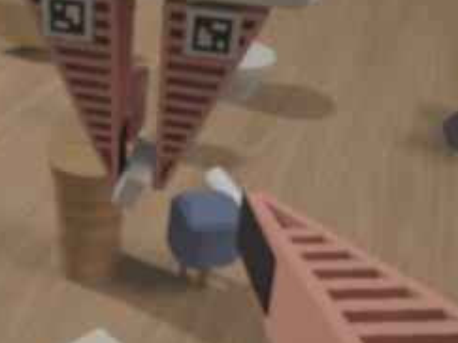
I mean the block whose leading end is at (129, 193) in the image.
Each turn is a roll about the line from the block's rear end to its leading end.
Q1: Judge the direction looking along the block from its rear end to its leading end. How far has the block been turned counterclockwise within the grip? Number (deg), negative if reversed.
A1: 19
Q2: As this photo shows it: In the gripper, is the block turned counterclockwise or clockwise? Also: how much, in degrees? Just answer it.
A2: 19° clockwise
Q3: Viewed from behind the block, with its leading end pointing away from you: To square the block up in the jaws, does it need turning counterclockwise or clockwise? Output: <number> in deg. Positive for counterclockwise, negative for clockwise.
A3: -19
